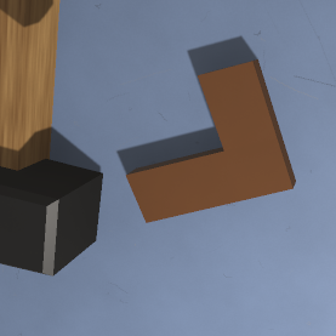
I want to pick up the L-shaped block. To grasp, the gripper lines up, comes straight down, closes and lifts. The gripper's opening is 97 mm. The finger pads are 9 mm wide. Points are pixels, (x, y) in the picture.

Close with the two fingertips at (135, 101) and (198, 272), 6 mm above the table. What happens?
It's held firmly, and lifts cleanly.
